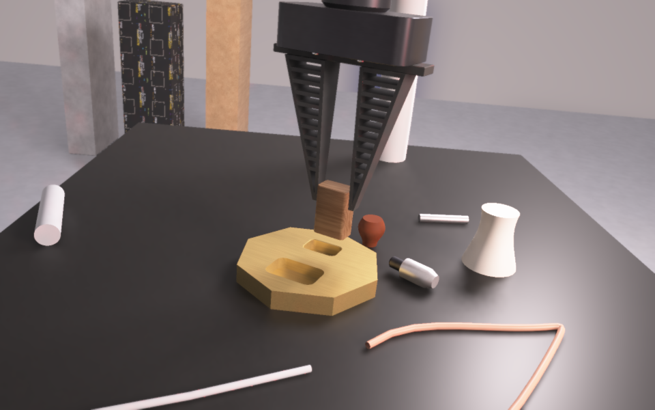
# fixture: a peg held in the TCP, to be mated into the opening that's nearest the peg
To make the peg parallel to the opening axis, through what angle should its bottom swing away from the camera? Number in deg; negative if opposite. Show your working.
If it were straight, the peg would be seen about 65° from end-on
It's seen about 65° from end-on
Its rear end leans 65 - 65 = 0°
Final answer: 0

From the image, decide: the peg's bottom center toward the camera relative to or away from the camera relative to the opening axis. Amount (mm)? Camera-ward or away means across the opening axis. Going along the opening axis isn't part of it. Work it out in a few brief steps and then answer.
Bottom at (332, 232), opening at (322, 247)
Gap along the axis ≈ 20.1 mm
Pushed straight in, it lands at (329, 255)
Its miss has a component of 7.1 px toward the camera
Scale that way ≈ 0.56 px/mm
Offset = 7.1 / 0.56 = 12.7 mm
Final answer: 12.7 mm toward

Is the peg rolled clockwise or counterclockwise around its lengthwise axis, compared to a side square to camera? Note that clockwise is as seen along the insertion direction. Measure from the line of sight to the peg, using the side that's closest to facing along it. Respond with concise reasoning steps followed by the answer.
Across its bottom, its midline runs from (318, 228) to (346, 237)
Square to the camera, that would run from (316, 231) to (348, 234)
So it's rolled about 25° clockwise
Final answer: clockwise

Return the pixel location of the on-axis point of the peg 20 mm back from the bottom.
(334, 209)

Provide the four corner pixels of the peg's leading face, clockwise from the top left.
(313, 231), (322, 225), (351, 233), (342, 241)

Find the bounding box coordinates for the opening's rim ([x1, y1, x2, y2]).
[301, 238, 343, 256]

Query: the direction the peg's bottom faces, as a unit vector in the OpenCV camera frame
[-0.09, 0.92, 0.38]

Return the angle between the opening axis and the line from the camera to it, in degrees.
63

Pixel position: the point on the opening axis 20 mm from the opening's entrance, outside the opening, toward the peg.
(324, 225)
